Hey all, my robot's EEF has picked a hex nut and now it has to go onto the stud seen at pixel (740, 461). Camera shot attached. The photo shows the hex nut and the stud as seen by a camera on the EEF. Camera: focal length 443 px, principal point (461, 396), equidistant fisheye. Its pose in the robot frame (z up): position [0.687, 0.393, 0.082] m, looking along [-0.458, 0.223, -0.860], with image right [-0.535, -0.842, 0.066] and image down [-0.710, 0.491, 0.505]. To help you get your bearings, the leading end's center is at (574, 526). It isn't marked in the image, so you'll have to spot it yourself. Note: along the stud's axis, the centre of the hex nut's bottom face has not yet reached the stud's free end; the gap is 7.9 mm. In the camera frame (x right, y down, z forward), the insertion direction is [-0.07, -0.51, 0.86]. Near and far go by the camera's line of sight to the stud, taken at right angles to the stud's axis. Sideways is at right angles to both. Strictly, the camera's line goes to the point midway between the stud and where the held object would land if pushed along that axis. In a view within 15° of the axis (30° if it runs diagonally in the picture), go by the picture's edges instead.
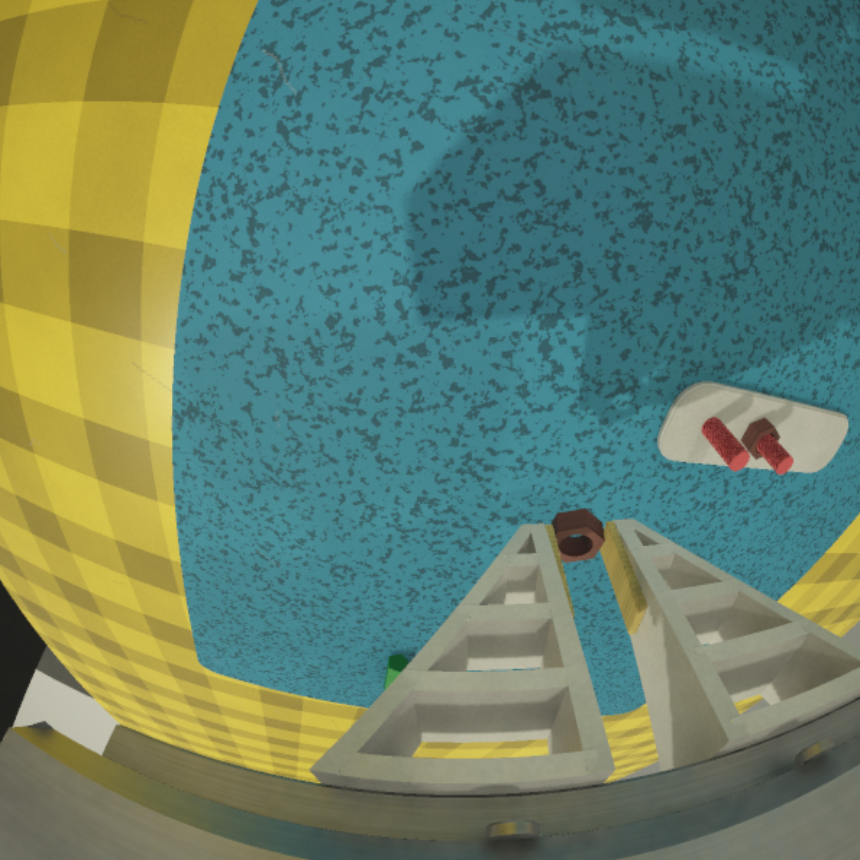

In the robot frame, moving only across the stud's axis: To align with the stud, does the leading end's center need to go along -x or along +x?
-x
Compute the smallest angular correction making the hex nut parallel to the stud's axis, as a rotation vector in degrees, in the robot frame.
[10, -5, 0]
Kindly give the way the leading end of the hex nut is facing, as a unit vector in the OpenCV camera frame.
[0.13, -0.51, 0.85]
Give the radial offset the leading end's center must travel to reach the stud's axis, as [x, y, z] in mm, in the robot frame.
[-19.0, -39.8, 0.0]
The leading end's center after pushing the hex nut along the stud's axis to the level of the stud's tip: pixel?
(565, 498)
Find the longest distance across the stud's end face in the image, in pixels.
24
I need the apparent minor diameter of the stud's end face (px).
14
